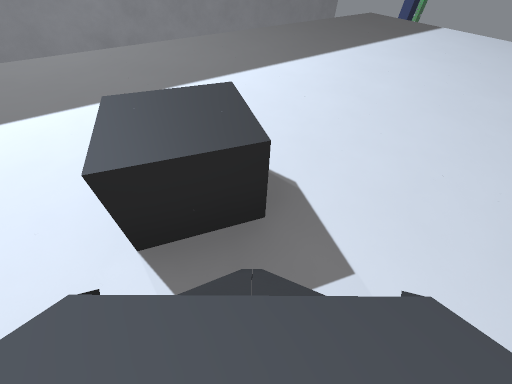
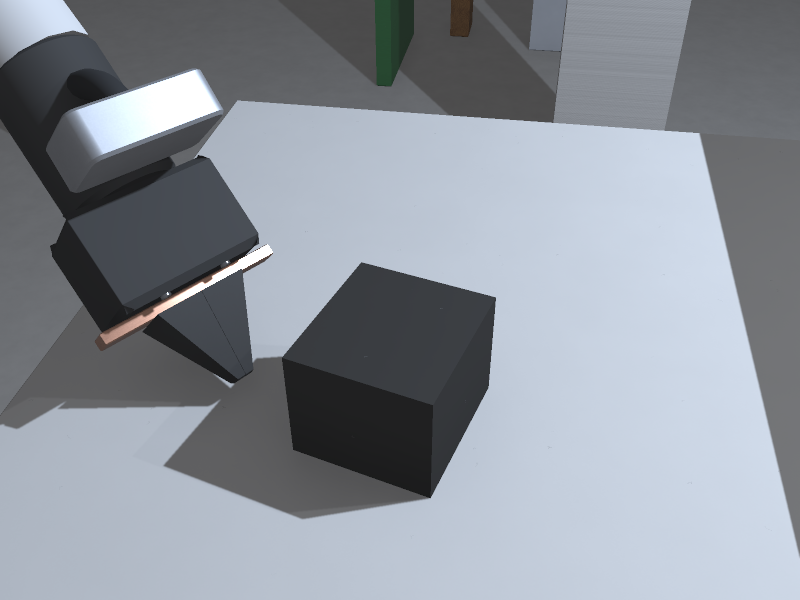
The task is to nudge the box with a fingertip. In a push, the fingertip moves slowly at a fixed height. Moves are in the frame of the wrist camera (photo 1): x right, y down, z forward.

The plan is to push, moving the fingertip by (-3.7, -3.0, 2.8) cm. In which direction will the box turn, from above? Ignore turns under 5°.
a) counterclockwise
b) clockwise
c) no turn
b
